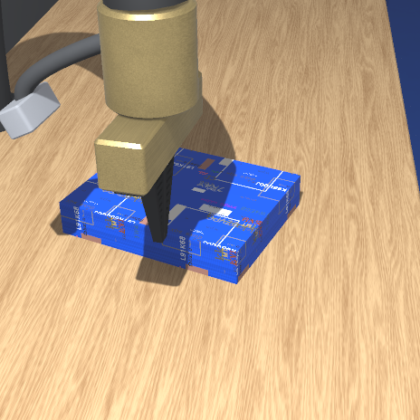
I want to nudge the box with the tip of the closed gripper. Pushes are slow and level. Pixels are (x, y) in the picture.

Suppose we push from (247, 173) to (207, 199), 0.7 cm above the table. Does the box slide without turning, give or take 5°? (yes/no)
yes
